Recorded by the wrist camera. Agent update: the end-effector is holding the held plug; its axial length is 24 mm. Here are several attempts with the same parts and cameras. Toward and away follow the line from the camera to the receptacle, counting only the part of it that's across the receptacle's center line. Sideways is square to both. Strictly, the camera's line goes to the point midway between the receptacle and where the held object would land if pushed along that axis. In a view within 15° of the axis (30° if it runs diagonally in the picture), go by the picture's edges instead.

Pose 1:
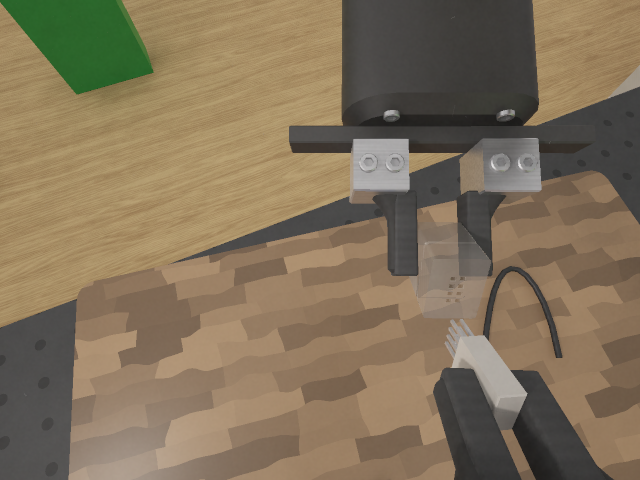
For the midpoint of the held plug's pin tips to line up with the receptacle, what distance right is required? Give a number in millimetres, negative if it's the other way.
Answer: +5.3
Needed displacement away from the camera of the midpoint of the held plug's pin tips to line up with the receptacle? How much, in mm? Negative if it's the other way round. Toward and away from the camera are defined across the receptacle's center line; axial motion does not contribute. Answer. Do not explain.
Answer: -5.1
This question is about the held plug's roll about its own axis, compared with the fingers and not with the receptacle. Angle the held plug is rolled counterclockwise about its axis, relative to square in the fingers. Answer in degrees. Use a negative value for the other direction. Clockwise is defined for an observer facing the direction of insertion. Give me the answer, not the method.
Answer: +0.1
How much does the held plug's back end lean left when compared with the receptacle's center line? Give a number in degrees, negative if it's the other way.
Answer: -6.7
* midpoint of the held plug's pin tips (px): (453, 331)

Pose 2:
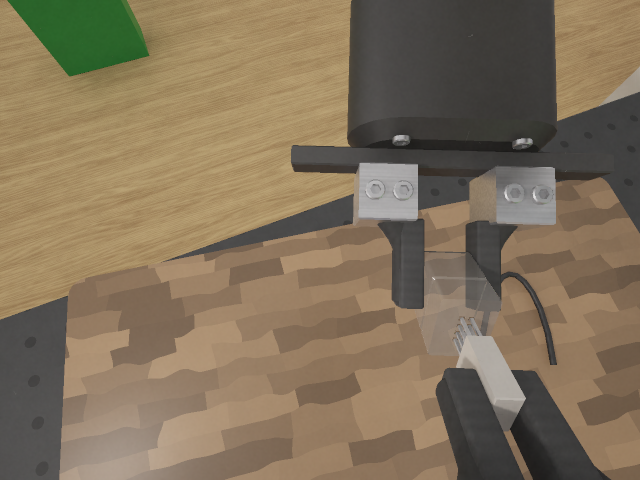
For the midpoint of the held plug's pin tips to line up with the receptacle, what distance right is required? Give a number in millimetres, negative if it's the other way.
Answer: 0.0
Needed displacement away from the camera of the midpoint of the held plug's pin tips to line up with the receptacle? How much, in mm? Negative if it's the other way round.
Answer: +0.2
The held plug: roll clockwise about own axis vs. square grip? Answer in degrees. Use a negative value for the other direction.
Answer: +0.1
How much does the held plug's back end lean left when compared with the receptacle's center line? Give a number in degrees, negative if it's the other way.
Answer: 0.0
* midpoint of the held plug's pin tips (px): (463, 329)

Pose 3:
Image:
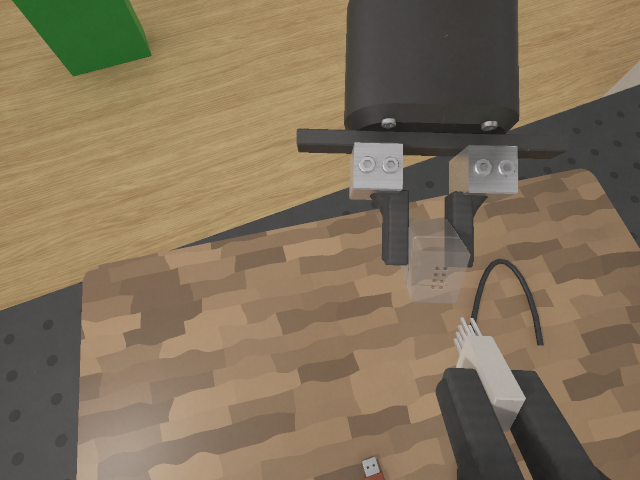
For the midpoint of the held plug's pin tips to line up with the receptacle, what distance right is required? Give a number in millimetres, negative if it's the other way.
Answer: 0.0
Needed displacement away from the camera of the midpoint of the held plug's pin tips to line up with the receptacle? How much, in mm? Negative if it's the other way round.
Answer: 0.0
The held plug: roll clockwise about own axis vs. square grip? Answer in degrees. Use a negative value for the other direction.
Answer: 0.0
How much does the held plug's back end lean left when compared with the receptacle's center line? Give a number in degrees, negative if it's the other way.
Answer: 0.0
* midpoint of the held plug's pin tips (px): (463, 329)

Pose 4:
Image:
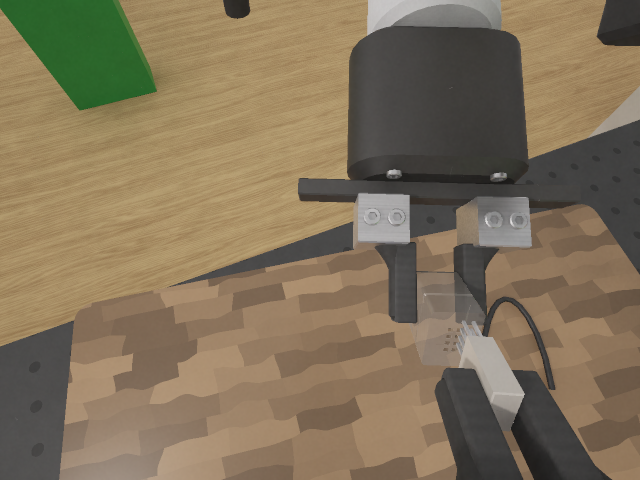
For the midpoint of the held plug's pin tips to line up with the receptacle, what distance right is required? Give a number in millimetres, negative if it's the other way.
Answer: -4.1
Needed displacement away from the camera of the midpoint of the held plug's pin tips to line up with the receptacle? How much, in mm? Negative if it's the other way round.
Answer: +8.0
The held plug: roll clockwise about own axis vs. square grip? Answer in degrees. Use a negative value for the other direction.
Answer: 0.0
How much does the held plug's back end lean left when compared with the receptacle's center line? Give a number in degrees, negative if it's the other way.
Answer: +2.3
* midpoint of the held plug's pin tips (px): (465, 333)

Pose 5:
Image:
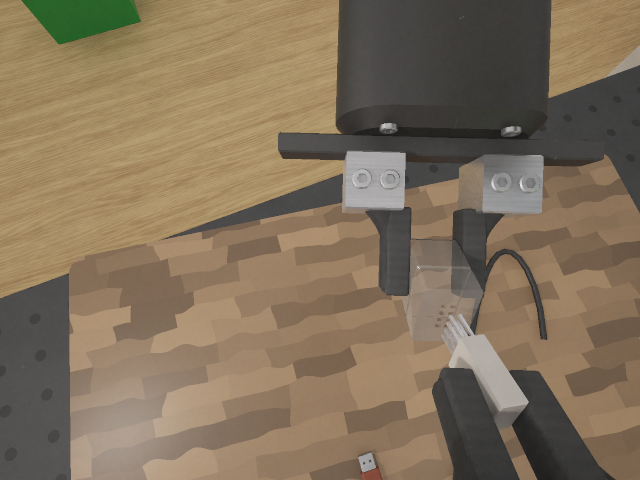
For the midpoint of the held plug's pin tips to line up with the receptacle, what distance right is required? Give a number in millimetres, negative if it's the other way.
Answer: -0.6
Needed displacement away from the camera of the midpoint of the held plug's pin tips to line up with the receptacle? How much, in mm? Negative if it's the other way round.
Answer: +1.4
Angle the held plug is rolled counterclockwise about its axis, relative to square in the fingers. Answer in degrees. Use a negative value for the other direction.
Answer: -0.3
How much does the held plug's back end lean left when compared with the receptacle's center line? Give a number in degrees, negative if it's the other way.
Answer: -8.9
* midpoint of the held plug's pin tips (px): (451, 325)

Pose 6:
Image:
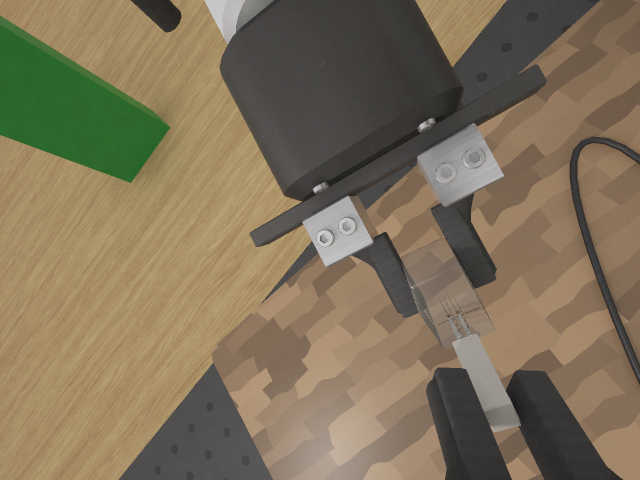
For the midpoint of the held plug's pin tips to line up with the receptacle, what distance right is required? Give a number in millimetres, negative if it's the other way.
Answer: +0.3
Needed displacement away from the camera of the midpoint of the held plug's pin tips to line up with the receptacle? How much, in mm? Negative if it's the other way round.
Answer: +3.1
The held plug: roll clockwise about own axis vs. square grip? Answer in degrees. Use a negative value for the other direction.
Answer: -31.5
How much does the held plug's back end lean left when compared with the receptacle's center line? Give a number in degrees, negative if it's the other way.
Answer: 0.0
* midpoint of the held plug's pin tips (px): (459, 325)

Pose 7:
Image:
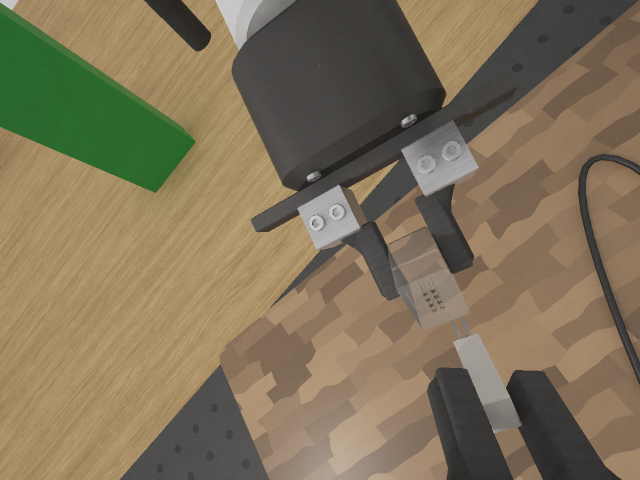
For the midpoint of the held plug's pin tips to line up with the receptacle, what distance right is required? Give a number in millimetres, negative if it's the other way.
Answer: -4.3
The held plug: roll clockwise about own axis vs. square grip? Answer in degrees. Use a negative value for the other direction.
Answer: -30.4
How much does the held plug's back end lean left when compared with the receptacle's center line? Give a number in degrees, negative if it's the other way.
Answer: -1.3
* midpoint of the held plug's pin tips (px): (462, 329)

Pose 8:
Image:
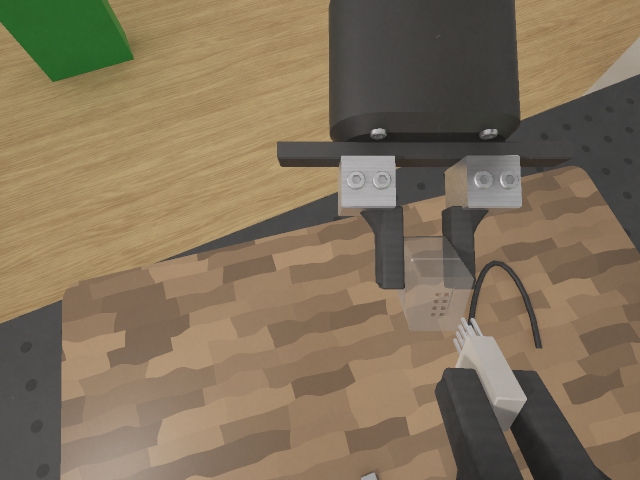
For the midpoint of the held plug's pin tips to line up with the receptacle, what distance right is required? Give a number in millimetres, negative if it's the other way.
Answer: -2.8
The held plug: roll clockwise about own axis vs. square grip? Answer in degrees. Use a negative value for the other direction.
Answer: +2.9
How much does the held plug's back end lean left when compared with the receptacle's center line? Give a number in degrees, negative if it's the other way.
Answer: +1.7
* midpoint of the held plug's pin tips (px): (463, 329)
